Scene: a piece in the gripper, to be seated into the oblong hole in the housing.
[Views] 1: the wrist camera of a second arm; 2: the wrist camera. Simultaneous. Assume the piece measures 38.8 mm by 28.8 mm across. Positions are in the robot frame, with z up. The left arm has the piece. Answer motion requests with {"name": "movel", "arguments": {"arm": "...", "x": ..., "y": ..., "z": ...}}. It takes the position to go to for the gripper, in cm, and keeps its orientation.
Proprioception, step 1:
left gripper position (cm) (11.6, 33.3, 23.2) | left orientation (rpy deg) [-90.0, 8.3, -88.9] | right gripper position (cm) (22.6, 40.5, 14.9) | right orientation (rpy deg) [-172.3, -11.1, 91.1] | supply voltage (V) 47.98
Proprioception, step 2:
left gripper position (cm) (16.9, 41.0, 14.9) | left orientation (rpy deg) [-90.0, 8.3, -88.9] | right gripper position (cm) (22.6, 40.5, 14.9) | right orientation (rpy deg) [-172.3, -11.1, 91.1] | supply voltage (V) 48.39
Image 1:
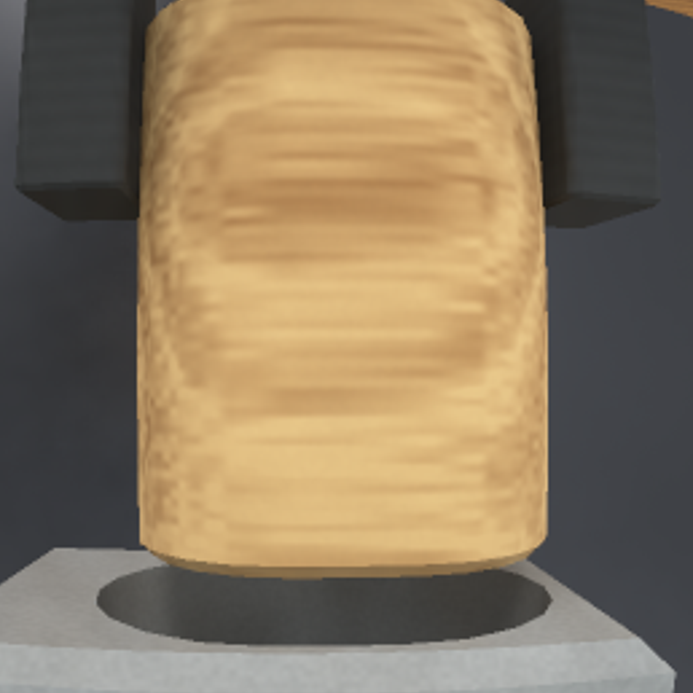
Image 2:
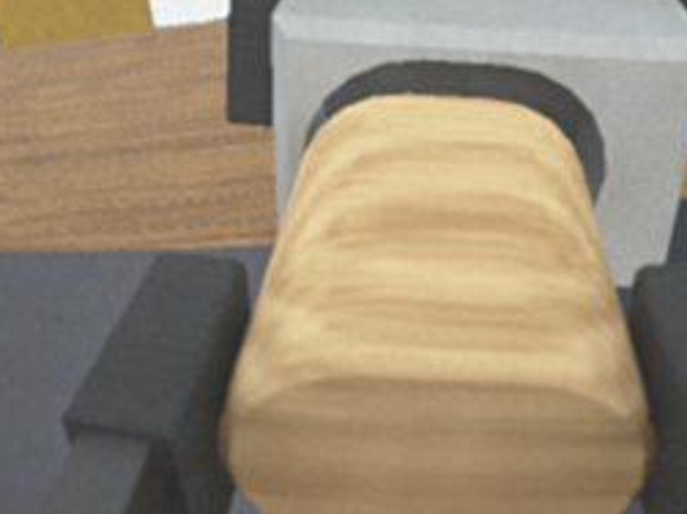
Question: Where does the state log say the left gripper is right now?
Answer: (16.9, 41.0, 14.9)
